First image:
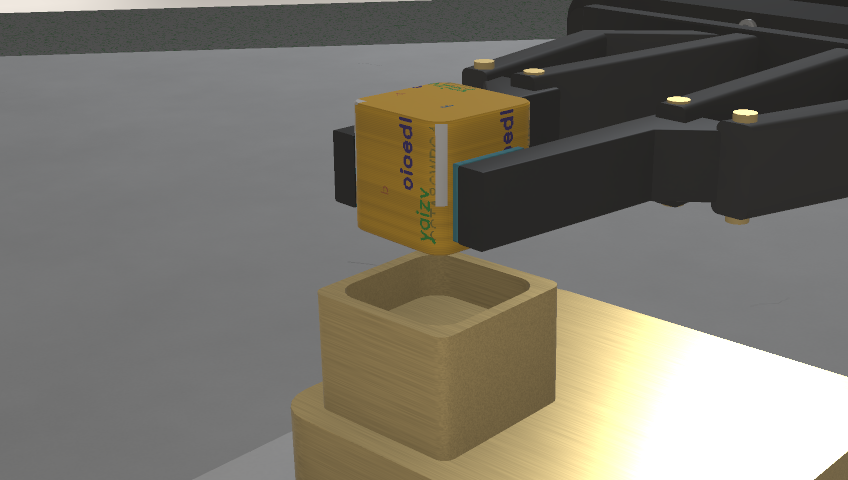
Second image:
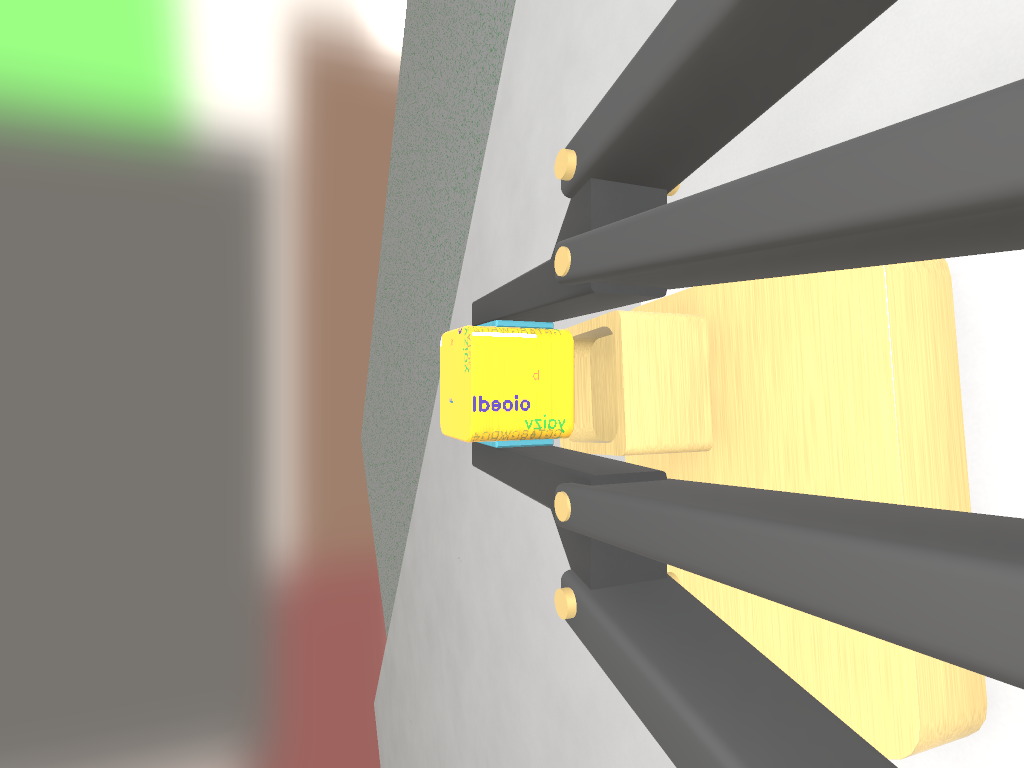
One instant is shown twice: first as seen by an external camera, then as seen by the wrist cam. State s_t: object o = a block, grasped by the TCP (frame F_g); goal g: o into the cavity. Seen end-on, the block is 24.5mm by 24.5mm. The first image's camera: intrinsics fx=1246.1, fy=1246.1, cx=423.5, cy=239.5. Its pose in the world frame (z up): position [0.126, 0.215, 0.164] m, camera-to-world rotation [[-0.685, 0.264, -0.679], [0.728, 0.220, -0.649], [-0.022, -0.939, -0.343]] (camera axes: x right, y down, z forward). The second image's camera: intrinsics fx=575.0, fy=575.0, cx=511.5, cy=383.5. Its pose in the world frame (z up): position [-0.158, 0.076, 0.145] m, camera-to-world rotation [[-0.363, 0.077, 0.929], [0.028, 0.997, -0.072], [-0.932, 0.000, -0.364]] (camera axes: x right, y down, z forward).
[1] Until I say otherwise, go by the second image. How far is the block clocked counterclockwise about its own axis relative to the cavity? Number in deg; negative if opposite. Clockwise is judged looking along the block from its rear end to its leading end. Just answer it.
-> -4

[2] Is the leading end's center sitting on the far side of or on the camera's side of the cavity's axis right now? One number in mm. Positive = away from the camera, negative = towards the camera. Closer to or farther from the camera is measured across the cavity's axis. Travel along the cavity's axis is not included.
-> -2

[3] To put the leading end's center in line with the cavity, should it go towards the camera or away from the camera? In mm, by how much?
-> 2 mm away
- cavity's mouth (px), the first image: (437, 287)
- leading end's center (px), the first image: (442, 227)
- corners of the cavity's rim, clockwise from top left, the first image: (332, 290), (433, 250), (541, 284), (442, 330)
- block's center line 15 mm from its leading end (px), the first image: (442, 148)
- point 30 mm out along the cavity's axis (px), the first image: (434, 132)
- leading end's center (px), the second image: (550, 384)
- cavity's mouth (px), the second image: (587, 387)
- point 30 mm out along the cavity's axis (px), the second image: (472, 387)
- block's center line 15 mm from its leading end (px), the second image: (491, 384)
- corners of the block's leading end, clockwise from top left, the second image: (529, 336), (575, 328), (575, 439), (529, 431)
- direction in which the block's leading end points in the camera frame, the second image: [0.92, 0.00, 0.38]
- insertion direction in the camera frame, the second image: [0.93, 0.00, 0.36]
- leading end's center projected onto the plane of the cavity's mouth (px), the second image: (591, 383)
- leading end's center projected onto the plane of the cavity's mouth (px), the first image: (443, 283)

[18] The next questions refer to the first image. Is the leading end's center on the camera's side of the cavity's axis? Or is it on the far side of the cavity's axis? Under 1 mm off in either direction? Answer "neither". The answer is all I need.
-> far side
